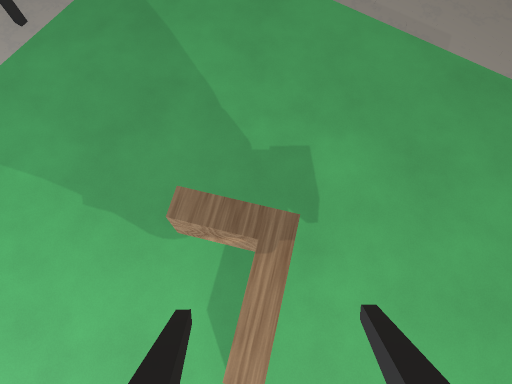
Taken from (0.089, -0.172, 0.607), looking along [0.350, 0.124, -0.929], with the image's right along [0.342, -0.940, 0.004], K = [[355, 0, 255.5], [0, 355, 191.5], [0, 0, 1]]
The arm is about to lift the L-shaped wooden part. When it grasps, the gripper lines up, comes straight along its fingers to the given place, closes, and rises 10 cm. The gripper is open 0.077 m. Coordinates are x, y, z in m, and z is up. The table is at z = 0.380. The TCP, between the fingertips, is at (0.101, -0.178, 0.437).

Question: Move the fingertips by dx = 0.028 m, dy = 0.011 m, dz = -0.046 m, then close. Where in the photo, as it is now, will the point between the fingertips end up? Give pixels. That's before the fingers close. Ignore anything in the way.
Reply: (269, 264)

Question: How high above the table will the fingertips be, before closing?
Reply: 0.011 m

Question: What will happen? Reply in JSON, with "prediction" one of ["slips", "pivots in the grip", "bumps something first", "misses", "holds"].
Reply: {"prediction": "holds"}

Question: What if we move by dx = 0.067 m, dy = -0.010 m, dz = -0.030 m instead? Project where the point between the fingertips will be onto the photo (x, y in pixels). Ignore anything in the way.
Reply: (325, 211)

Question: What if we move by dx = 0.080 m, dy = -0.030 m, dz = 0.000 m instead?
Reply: (380, 183)
